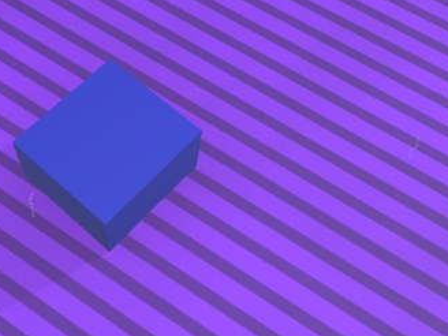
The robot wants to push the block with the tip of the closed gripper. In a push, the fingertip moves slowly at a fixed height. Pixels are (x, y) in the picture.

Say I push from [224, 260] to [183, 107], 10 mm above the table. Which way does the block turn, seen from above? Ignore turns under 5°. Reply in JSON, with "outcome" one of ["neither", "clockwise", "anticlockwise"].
{"outcome": "anticlockwise"}

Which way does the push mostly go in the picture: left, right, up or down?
up
